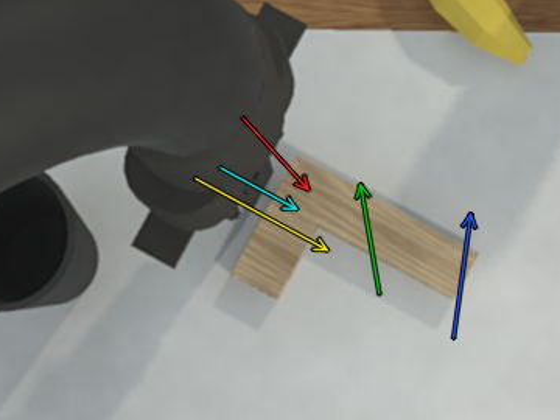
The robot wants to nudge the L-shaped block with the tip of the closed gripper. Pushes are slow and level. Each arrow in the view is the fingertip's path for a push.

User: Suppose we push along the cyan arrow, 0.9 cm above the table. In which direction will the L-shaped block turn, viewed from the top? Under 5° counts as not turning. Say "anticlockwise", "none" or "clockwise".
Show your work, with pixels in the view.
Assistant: The push goes from (220, 167) to (296, 209).
In the view, it goes mostly right.
The center of mass is at (346, 234).
The push's line passes through the center of mass.
Pushing right, through the center of mass, slides it with almost no turn.
Answer: none
